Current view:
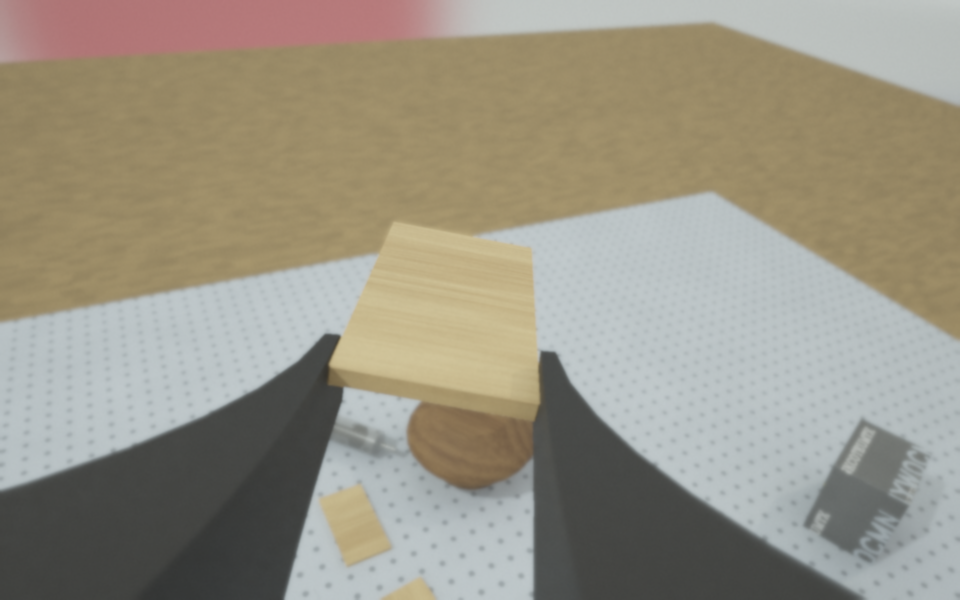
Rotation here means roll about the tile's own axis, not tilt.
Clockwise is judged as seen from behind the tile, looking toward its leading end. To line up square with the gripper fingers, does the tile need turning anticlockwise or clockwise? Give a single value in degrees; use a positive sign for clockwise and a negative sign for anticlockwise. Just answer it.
-7

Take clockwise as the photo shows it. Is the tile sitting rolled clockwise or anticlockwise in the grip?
Clockwise

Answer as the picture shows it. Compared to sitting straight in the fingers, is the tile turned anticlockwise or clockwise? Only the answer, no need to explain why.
Clockwise
